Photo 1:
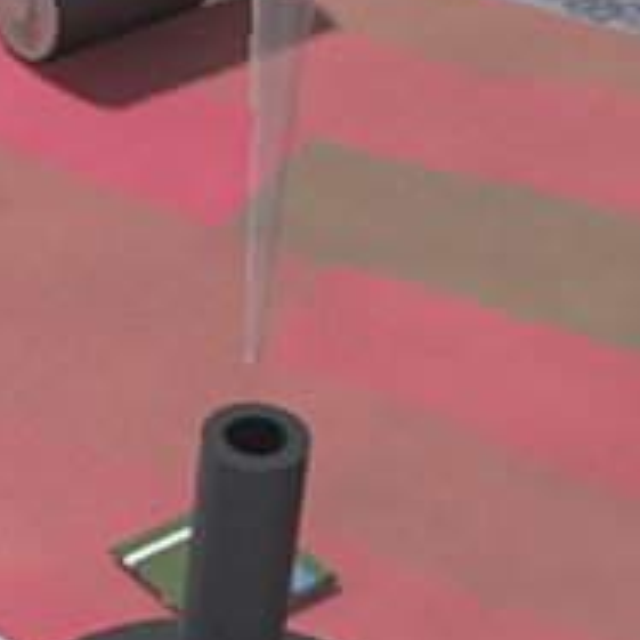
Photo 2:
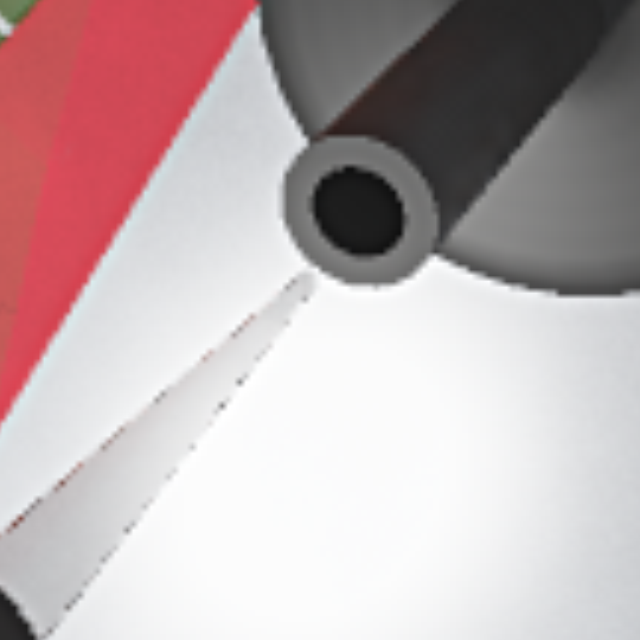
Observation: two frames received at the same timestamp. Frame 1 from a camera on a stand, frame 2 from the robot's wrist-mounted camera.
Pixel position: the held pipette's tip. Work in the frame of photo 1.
(253, 363)
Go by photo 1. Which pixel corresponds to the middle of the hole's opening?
(255, 436)
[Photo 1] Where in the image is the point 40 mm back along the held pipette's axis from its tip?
(278, 55)
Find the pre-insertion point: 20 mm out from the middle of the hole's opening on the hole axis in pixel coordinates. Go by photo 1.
(272, 296)
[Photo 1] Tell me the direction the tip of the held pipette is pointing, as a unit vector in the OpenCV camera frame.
[0.04, 0.76, 0.65]
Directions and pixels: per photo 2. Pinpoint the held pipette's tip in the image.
(310, 278)
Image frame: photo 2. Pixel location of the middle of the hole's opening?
(357, 212)
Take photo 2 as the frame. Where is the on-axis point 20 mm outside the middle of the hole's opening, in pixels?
(263, 314)
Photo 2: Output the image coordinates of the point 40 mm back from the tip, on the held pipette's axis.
(57, 547)
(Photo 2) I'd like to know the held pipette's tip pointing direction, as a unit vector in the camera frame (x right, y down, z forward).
[0.52, -0.28, 0.80]
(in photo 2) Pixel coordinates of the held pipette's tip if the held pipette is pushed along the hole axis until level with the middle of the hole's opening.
(356, 227)
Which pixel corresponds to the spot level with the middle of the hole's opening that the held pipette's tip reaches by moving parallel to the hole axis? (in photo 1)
(244, 433)
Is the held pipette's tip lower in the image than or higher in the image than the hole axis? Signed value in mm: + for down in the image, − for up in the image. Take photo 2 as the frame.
+1.3
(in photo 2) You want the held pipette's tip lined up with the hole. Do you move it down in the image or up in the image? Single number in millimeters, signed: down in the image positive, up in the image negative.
-1.3
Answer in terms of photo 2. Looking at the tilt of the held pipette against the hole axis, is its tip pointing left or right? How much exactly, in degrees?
right, 2 degrees
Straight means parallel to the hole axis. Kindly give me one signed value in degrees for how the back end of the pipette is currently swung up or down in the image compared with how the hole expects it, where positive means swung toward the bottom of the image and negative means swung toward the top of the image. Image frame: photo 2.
+2°
